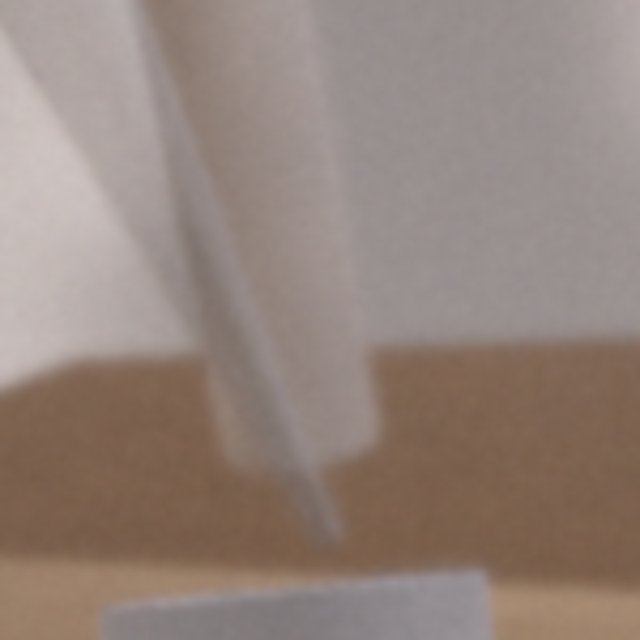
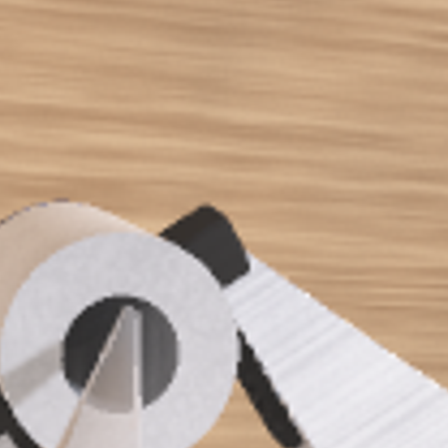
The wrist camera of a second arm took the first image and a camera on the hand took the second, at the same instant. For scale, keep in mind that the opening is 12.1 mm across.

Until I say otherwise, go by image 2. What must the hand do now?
Tilt the held pipette's tail end 15 degrees to the right and 15 degrees toward the top of the picture, pivoting on its tip. Move the held pipette 4.4 mm toward the bottom of the picture. Then guide it straight in.
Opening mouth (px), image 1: [293, 589]
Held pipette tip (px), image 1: [330, 542]
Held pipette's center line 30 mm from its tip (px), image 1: [118, 109]
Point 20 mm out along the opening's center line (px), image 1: [262, 271]
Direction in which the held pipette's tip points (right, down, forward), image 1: [0.43, 0.89, 0.17]
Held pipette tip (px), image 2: [130, 315]
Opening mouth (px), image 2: [120, 354]
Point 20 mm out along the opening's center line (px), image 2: [159, 391]
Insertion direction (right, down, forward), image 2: [-0.17, -0.23, 0.96]
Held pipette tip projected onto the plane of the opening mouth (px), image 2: [125, 311]
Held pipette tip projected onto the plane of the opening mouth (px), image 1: [335, 585]
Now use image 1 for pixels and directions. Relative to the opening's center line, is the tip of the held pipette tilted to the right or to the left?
Right
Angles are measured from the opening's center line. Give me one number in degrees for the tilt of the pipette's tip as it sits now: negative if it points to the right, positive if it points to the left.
-21°
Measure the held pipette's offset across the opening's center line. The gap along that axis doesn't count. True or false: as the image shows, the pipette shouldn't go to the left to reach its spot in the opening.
False
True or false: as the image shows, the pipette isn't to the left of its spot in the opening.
True
